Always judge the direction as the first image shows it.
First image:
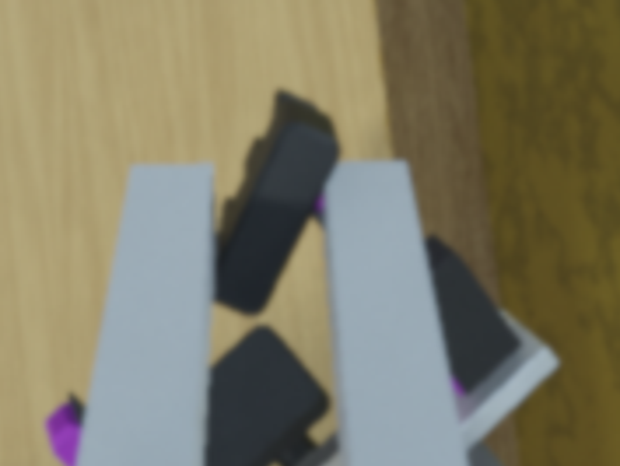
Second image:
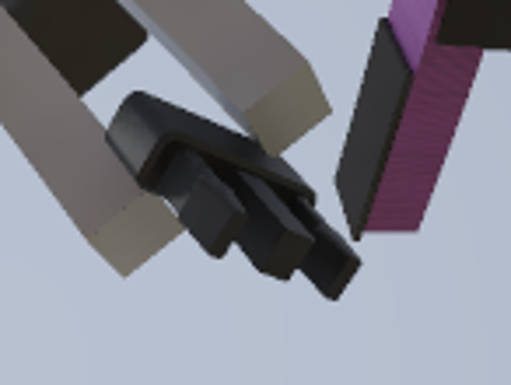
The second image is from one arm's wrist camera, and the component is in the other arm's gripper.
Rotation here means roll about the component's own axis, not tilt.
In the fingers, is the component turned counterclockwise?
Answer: no
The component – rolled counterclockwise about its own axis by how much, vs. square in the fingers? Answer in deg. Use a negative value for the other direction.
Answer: -25
